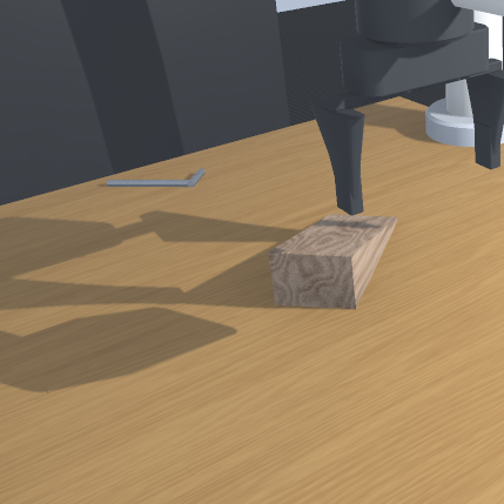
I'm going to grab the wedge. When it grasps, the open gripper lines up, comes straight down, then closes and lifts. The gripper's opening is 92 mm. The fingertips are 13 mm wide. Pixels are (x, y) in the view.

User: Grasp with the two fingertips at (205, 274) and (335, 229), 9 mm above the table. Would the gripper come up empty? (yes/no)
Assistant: yes
